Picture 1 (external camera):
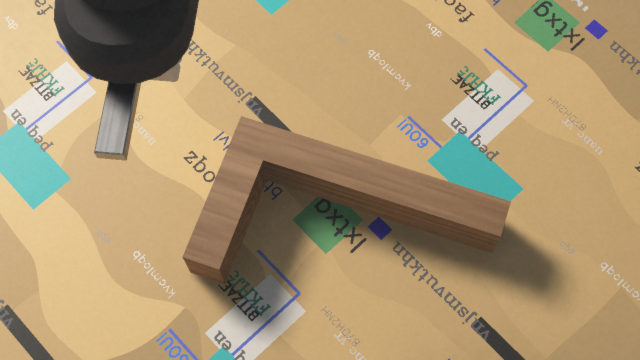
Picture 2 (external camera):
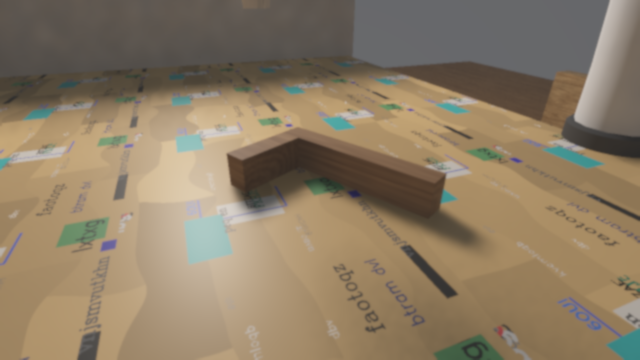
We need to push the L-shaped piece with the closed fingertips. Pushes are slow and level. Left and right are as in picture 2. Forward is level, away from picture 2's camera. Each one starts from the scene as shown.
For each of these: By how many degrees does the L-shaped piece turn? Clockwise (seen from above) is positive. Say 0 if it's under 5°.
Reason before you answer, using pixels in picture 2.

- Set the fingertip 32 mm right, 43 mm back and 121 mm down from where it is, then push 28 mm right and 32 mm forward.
Center of mass: [326, 164]
Path: [298, 167] to [330, 152]
Looking along the push, its line passes 17 mm left of the center of mass.
Pushing on the left turns it clockwise.
Answer: 21

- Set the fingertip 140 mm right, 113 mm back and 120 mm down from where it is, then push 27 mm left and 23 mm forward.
Center of mass: [326, 164]
Path: [451, 213] to [404, 195]
The line of the push goes through the center of mass.
That leaves almost no lever to turn it.
Answer: 0
